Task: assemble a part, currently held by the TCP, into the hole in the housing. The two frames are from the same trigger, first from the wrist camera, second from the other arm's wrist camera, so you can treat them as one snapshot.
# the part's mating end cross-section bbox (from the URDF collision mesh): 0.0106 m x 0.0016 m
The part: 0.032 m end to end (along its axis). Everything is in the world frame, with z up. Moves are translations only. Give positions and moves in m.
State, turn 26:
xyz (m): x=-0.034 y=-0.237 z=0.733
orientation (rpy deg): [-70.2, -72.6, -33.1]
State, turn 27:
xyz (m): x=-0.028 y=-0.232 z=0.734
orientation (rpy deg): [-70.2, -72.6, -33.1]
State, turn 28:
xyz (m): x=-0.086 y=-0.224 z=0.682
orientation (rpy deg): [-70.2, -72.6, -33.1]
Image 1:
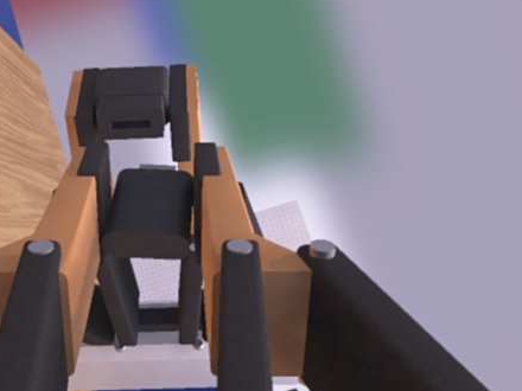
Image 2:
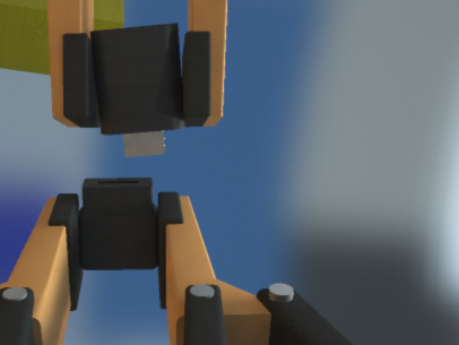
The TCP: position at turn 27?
x=-0.028 y=-0.232 z=0.734
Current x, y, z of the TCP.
x=-0.086 y=-0.224 z=0.682
